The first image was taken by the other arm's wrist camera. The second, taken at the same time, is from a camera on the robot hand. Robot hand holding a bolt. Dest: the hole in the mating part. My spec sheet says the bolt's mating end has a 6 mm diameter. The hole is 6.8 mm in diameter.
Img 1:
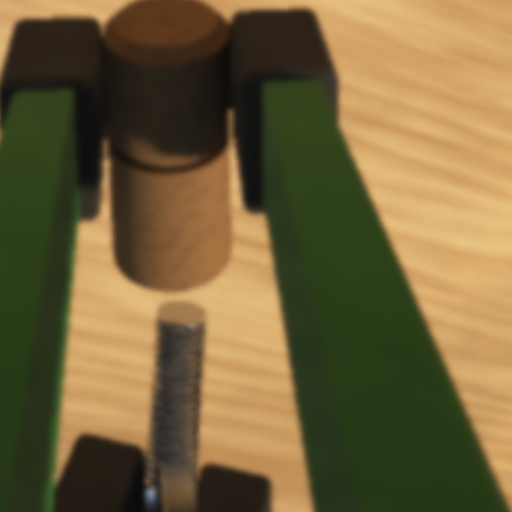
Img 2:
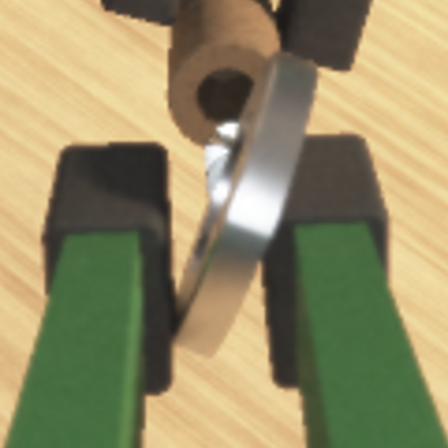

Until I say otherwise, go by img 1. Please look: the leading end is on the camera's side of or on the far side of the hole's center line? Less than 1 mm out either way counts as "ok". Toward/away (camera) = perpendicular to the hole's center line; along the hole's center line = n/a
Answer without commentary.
Far side

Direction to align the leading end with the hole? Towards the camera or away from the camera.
Towards

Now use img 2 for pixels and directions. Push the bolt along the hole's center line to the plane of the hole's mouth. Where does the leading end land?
[231, 114]

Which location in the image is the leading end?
[234, 153]

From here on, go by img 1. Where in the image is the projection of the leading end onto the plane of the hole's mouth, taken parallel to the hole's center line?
[180, 240]

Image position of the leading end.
[181, 311]

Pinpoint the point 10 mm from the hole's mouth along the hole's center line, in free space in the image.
[174, 323]

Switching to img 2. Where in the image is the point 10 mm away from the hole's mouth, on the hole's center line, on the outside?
[230, 135]

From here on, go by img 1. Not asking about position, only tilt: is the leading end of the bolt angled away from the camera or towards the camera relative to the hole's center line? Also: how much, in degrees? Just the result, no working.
Away, 16°

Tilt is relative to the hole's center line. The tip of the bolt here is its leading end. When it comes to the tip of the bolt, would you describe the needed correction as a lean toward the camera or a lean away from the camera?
Toward

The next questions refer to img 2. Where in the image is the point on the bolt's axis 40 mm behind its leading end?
[246, 226]

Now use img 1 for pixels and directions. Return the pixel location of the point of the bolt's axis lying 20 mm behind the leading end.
[171, 481]

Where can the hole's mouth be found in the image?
[172, 251]

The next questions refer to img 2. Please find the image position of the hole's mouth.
[227, 97]

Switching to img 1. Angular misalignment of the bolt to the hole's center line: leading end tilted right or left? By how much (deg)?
Right, 5°

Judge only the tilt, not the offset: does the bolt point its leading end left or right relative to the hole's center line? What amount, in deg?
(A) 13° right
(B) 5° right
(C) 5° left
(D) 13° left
B
